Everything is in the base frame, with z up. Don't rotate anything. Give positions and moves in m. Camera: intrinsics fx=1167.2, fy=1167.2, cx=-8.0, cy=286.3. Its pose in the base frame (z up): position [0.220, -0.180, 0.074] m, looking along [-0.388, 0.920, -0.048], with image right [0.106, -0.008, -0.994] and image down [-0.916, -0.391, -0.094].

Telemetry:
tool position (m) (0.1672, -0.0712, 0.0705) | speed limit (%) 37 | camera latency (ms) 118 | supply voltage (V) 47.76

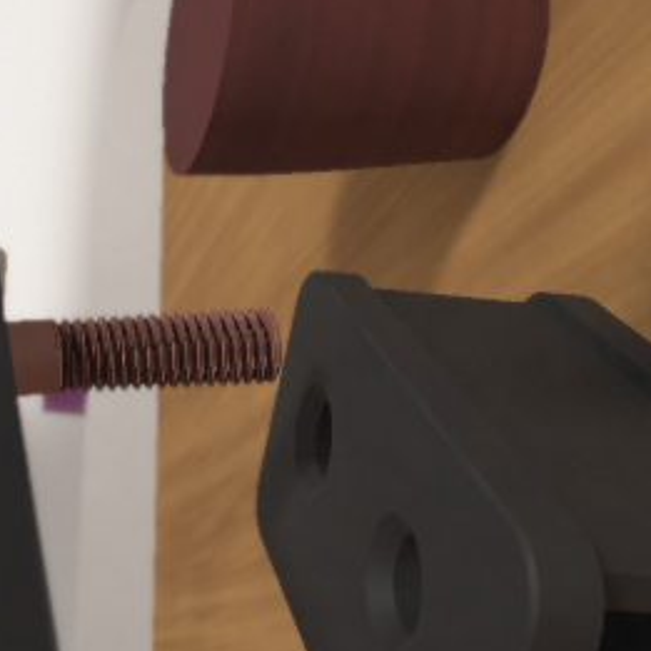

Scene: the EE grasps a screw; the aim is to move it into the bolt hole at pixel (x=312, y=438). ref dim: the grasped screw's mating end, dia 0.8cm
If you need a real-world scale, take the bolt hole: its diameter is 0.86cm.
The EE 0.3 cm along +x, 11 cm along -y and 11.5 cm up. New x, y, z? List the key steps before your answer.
Now at (0.1672, -0.0712, 0.0705)
Move by (0.0030, -0.1100, 0.1150)
x: 0.1672 + 0.0030 = 0.1702
y: -0.0712 - 0.1100 = -0.1812
z: 0.0705 + 0.1150 = 0.1855
So: (0.1702, -0.1812, 0.1855)
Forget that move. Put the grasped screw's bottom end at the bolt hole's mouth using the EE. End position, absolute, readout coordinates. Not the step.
(0.1558, -0.0693, 0.0631)
